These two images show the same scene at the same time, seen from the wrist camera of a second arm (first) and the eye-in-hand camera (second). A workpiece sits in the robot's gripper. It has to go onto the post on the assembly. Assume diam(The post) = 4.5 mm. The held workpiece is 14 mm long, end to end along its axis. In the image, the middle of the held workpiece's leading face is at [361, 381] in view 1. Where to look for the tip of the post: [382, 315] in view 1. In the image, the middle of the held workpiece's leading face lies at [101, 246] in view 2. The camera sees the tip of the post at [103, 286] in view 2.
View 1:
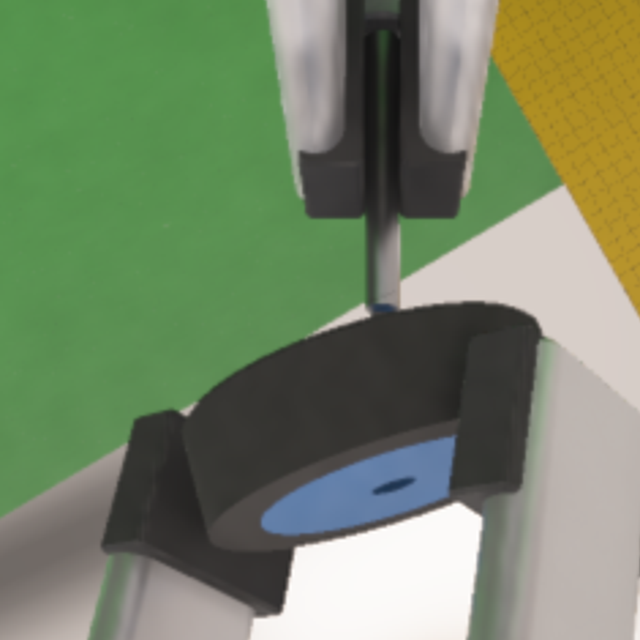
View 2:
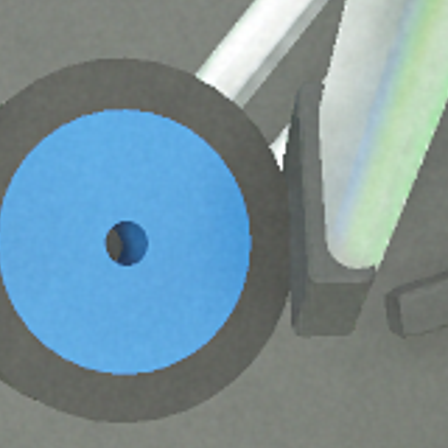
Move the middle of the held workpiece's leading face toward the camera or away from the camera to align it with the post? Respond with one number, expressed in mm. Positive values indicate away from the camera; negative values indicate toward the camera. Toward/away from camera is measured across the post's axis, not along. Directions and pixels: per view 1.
2.9

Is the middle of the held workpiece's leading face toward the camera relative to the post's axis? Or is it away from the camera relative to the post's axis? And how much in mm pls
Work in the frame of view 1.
2.9 mm toward

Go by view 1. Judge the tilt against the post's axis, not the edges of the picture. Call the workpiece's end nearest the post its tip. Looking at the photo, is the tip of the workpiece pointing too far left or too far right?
It's pointing too far left.

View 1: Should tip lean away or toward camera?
toward

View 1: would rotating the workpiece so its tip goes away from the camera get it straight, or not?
no

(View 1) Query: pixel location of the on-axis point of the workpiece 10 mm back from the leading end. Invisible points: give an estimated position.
[385, 458]

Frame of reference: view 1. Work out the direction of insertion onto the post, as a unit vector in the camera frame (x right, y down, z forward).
[0.00, -0.96, 0.30]

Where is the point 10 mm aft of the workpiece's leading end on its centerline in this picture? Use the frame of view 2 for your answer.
[119, 244]

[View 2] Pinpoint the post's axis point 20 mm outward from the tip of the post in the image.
[101, 260]

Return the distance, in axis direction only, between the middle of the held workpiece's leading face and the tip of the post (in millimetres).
9.5

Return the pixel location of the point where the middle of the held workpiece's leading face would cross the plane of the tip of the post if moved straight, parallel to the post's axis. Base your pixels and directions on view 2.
[102, 259]

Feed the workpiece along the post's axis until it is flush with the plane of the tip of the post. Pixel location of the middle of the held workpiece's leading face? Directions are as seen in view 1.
[362, 307]

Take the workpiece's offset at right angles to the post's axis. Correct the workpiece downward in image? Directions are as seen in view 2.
Yes
